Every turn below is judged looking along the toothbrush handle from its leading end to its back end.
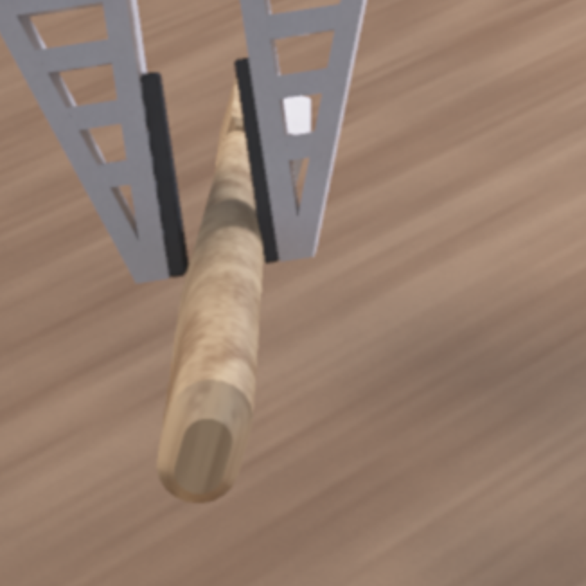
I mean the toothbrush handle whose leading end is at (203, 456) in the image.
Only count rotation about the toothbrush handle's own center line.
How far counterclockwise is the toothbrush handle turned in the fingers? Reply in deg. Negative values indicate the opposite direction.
-24.2
